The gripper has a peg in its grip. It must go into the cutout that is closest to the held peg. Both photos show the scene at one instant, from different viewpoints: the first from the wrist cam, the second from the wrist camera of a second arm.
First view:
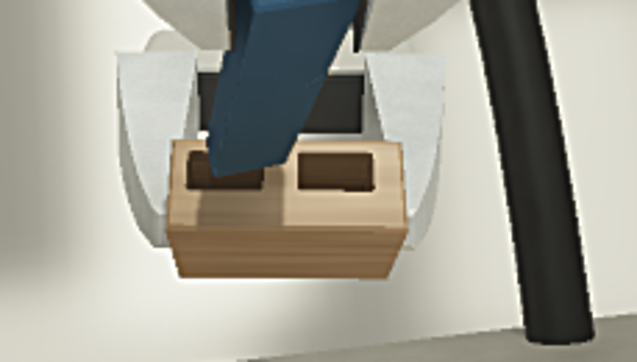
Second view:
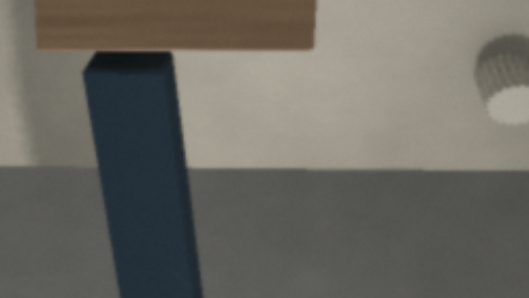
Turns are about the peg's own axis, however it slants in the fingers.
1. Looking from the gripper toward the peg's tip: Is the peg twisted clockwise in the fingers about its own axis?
no
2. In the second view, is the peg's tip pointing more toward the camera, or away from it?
toward
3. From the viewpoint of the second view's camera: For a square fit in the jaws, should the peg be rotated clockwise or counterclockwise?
counterclockwise
